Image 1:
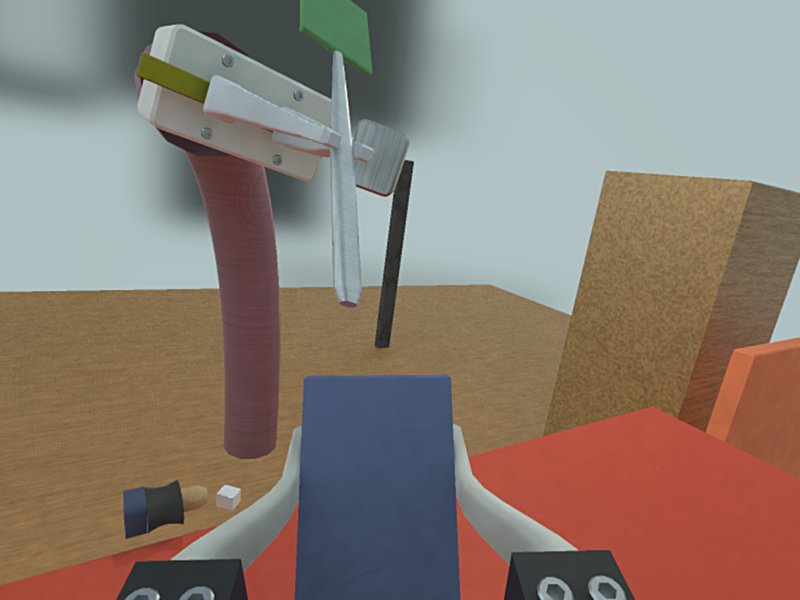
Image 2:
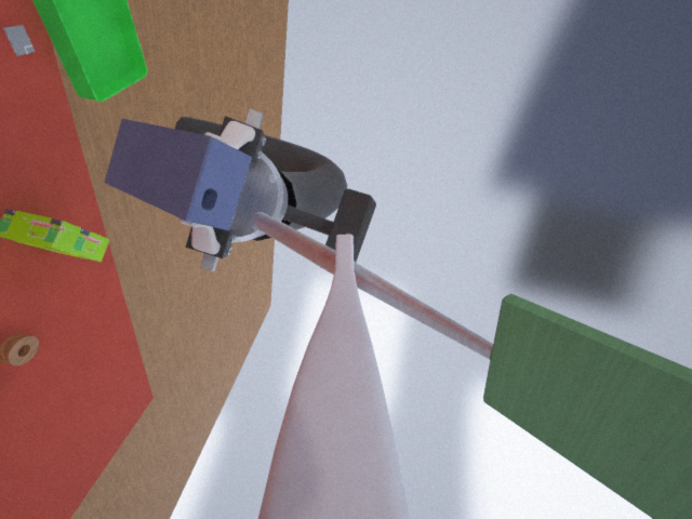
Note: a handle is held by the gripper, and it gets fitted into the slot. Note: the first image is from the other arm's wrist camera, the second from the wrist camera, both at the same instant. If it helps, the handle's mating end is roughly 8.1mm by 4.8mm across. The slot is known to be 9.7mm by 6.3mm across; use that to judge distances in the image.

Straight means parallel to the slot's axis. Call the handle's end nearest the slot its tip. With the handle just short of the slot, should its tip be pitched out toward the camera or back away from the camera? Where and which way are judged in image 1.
Back away from the camera
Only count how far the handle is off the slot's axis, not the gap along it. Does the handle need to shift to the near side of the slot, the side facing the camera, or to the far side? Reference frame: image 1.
far
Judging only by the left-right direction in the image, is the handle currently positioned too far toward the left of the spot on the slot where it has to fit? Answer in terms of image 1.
Yes
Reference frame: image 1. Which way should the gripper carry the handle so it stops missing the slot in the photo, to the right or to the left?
It should carry it to the right.
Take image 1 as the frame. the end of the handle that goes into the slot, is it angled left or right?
right
